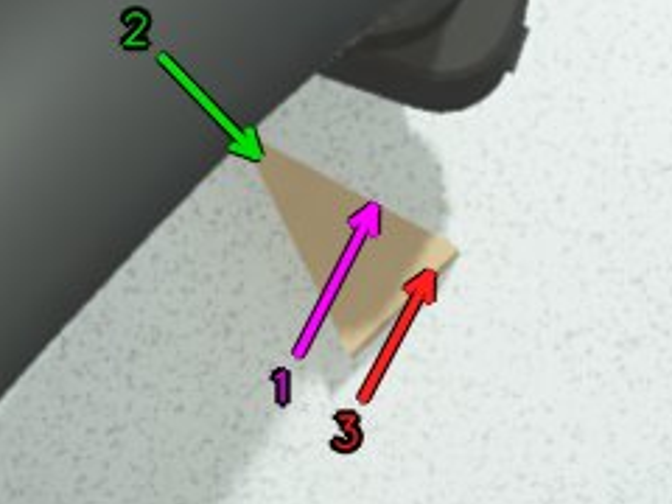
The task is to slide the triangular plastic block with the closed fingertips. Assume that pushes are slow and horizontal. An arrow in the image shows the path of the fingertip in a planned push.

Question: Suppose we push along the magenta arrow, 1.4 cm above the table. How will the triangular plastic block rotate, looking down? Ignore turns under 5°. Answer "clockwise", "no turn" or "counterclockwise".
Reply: counterclockwise
